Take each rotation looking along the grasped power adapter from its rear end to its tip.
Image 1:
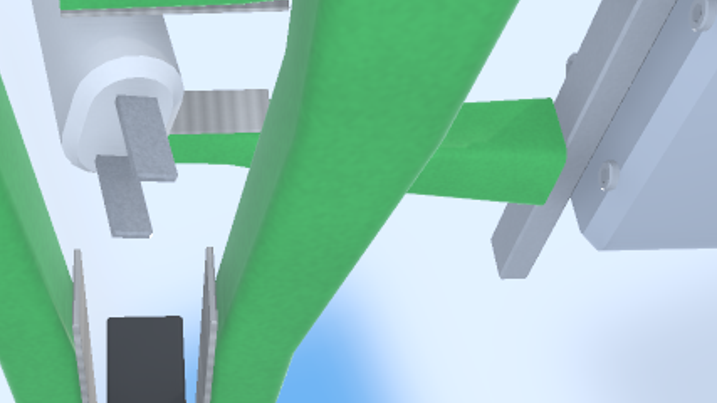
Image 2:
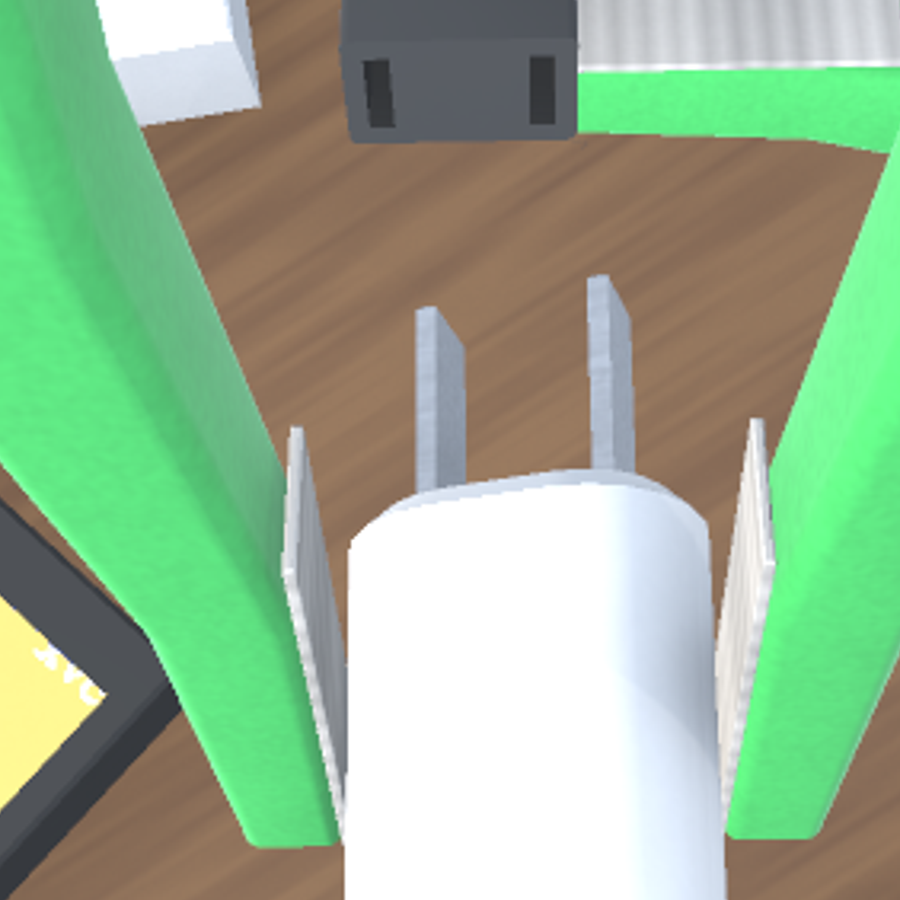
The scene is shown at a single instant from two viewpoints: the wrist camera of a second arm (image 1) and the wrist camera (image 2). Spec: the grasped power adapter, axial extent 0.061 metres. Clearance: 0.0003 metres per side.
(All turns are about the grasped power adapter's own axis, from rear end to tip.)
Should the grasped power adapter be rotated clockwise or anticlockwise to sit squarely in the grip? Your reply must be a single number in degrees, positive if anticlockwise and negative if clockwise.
-17
